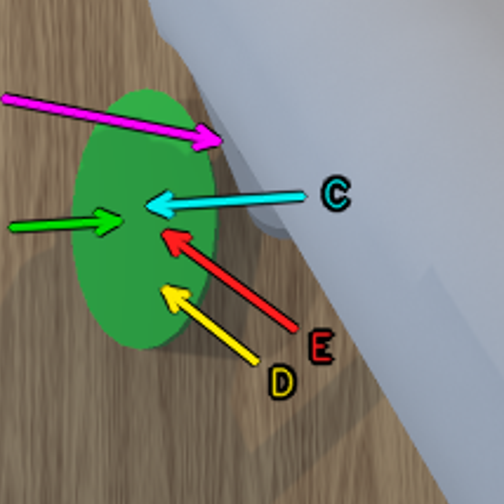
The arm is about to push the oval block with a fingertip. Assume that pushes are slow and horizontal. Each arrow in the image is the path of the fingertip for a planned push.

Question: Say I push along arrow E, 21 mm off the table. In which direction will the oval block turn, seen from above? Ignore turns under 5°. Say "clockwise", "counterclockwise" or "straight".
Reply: straight
